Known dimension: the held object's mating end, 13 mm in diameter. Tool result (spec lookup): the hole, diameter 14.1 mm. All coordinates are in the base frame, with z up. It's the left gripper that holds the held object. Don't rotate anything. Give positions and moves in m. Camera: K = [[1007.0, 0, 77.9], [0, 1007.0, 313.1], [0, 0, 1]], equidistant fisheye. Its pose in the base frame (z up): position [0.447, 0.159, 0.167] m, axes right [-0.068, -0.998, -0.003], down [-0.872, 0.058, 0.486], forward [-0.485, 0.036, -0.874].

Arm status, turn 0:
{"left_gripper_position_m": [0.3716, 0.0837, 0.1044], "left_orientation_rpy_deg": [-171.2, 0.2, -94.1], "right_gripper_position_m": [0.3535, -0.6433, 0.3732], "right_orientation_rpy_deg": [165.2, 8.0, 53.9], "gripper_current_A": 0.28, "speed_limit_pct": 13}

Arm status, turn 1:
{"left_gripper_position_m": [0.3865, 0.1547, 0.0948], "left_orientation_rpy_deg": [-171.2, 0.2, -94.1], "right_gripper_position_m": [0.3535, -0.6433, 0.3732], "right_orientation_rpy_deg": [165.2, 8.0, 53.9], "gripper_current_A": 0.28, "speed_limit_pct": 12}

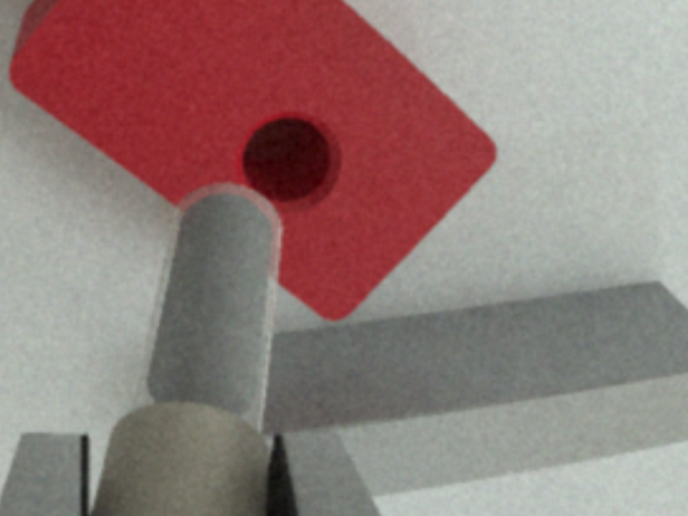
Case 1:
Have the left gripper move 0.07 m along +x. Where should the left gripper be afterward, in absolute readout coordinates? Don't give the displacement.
[0.4565, 0.1547, 0.0948]
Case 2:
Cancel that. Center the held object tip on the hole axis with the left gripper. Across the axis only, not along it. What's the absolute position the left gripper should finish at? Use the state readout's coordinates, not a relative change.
[0.3805, 0.1408, 0.0948]
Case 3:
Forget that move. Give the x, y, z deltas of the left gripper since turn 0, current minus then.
[0.0149, 0.0710, -0.0096]
